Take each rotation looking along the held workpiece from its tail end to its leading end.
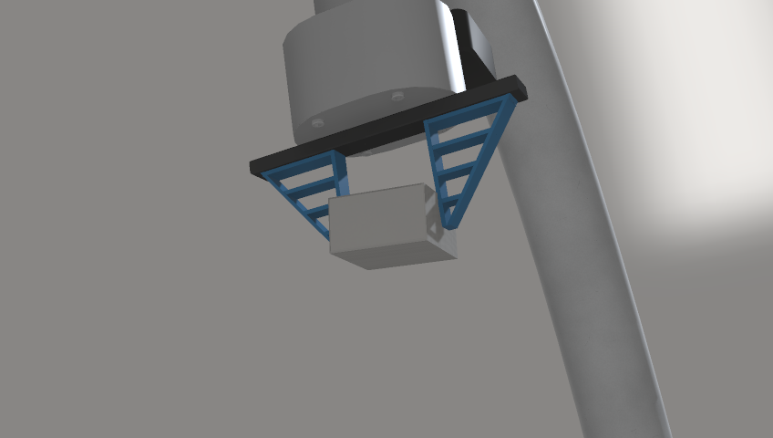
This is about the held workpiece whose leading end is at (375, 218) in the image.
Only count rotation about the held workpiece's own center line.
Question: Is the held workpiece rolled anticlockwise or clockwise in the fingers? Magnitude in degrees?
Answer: 6 degrees anticlockwise
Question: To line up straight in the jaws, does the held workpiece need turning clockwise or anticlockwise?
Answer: Clockwise
